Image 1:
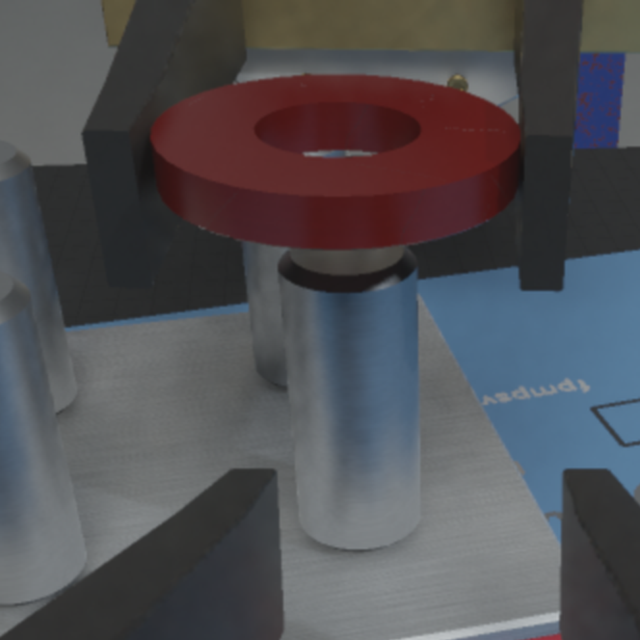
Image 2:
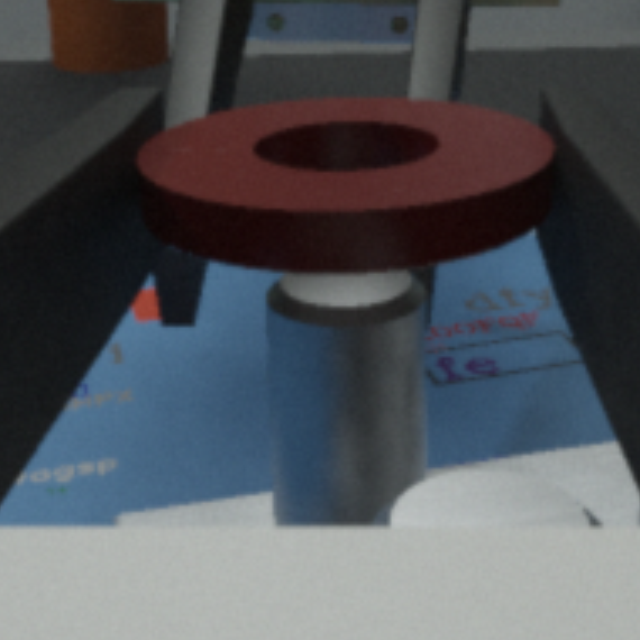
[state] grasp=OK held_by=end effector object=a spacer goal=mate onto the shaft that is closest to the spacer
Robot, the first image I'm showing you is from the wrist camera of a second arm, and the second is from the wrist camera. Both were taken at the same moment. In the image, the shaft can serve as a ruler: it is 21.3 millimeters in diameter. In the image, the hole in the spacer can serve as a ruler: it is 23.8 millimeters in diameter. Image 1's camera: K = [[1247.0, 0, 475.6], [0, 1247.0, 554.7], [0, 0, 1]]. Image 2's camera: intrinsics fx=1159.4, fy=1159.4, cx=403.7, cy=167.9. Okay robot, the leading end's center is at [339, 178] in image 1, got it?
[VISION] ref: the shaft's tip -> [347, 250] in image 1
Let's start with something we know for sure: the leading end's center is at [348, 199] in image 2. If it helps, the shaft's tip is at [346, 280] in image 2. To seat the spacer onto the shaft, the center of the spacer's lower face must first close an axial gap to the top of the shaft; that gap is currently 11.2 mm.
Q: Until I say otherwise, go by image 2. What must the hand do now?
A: It's lined up and straight, so slide it straight on.
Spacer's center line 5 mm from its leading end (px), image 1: [338, 144]
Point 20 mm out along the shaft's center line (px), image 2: [343, 133]
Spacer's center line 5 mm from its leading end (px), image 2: [347, 162]
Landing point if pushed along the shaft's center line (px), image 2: [349, 280]
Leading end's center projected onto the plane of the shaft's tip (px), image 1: [343, 250]
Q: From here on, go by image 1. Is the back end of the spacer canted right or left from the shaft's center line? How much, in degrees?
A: 1 degree right
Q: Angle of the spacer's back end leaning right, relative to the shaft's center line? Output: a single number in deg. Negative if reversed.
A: +1
